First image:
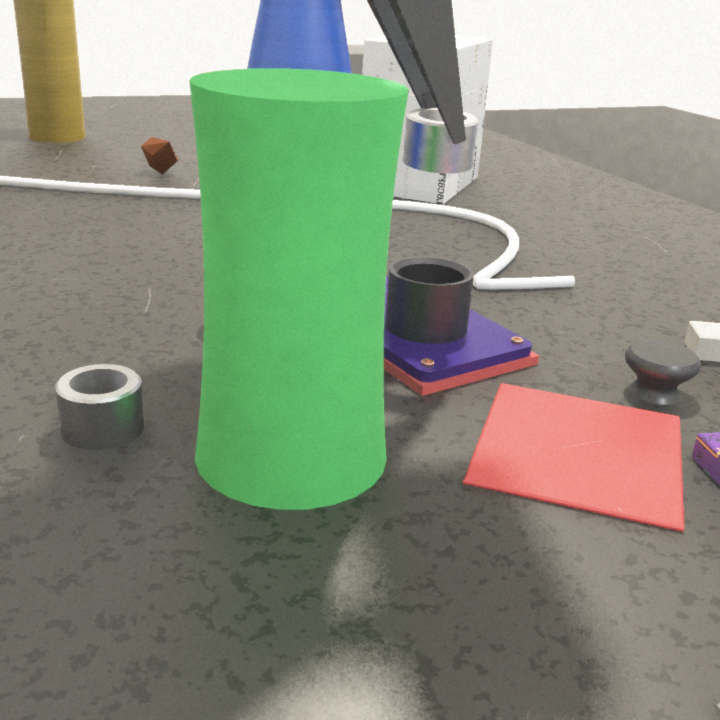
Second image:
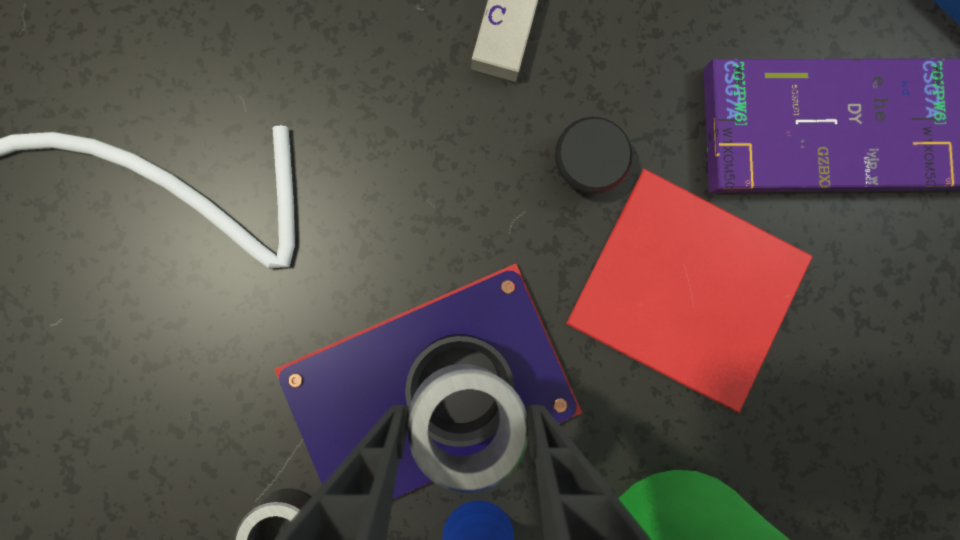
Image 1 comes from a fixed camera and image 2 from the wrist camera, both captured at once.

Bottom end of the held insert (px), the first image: (437, 162)
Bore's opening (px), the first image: (431, 270)
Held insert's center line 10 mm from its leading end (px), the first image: (440, 136)
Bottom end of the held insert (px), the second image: (463, 418)
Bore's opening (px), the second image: (460, 391)
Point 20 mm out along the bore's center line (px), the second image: (461, 399)
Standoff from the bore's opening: 42 mm
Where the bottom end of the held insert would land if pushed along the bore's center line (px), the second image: (460, 396)
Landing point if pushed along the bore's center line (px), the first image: (427, 270)

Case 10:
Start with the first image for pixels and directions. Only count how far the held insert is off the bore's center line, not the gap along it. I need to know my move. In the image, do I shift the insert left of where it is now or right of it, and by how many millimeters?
Right of it, 2 mm

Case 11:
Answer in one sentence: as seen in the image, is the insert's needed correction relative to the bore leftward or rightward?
Its needed correction is rightward.

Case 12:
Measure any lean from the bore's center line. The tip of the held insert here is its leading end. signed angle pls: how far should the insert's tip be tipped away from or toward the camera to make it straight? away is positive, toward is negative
-3°

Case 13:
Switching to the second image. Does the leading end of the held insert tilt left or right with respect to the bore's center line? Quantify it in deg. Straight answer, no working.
Left, 3°
